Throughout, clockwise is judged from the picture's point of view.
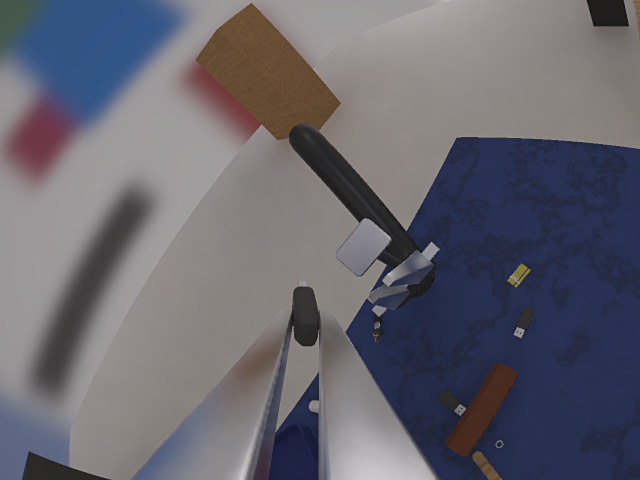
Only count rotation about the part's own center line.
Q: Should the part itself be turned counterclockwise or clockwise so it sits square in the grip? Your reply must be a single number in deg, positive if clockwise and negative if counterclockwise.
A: -5
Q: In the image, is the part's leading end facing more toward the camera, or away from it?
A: Away
